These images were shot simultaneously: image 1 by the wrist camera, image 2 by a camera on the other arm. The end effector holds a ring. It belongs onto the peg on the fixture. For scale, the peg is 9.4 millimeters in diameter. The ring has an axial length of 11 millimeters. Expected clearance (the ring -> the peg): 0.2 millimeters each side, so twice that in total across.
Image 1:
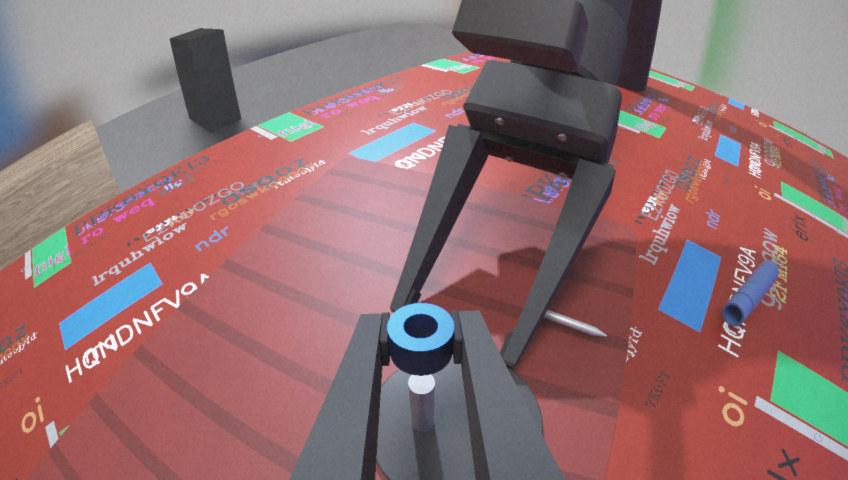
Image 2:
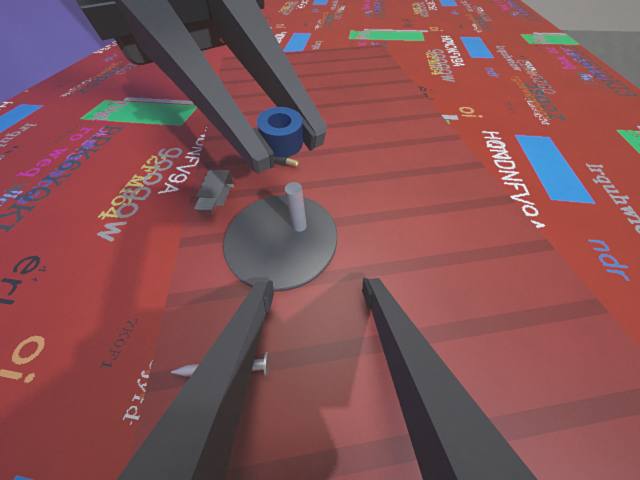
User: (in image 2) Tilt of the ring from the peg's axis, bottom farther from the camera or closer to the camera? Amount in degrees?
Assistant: farther, 6°
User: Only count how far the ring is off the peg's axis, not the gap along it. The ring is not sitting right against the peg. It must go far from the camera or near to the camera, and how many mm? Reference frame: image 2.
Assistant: Near to the camera, by 3.2 mm.
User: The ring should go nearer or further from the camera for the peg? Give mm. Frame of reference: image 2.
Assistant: Nearer, 3.2 mm.
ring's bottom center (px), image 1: x=421, y=351
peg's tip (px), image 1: x=421, y=382
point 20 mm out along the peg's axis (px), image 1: x=420, y=351
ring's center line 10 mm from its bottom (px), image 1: x=420, y=329
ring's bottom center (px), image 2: x=282, y=143
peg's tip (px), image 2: x=293, y=188
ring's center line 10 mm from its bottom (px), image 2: x=279, y=123
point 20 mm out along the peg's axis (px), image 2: x=288, y=157
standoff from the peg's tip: 25.2 mm
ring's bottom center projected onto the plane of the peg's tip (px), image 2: x=289, y=184
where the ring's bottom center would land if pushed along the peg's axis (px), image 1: x=422, y=391
